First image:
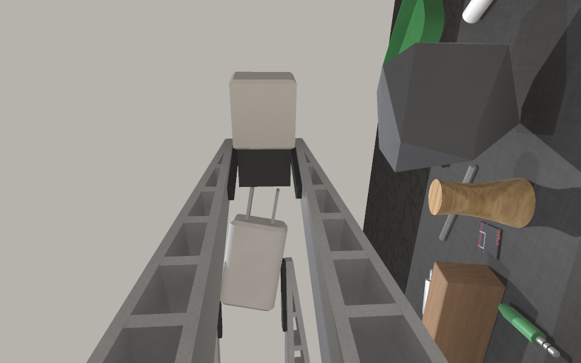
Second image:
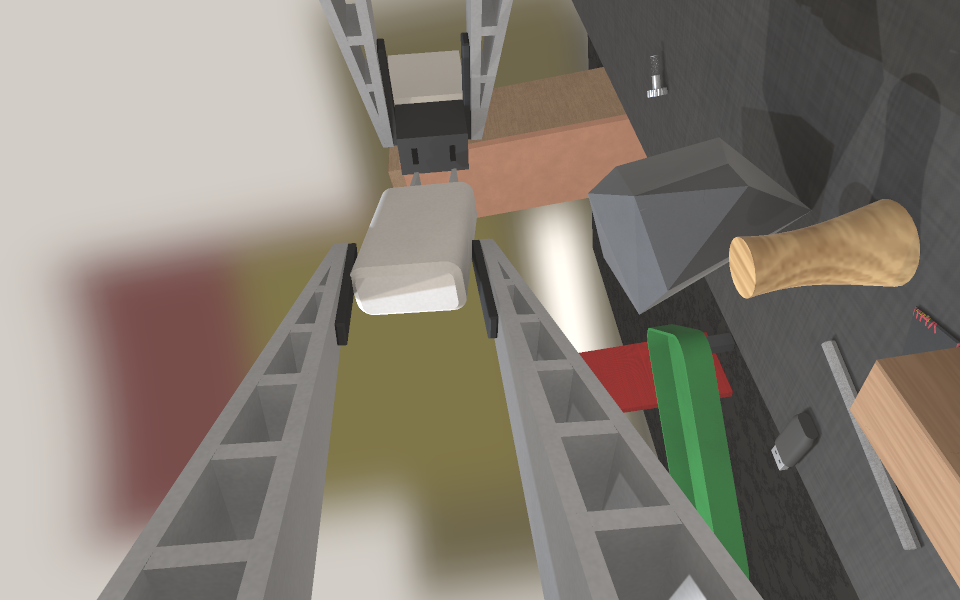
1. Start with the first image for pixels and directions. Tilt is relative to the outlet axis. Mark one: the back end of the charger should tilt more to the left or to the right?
right
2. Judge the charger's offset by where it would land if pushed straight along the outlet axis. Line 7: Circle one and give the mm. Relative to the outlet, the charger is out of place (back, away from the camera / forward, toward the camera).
Back, away from the camera, 4.2 mm
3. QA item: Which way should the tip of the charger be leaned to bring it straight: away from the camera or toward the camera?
The tip should be leaned 16° toward the camera.
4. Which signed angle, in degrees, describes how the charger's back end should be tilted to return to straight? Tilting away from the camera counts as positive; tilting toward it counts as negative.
+16°
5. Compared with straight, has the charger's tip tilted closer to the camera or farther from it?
Farther from the camera.
